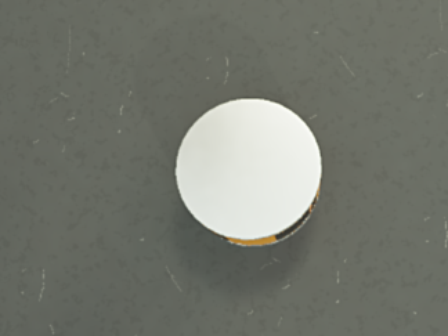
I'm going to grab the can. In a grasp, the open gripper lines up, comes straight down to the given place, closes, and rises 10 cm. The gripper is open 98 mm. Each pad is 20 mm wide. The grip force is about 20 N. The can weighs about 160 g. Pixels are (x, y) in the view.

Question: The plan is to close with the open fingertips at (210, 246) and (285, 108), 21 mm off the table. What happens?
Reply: It's held firmly, and lifts cleanly.
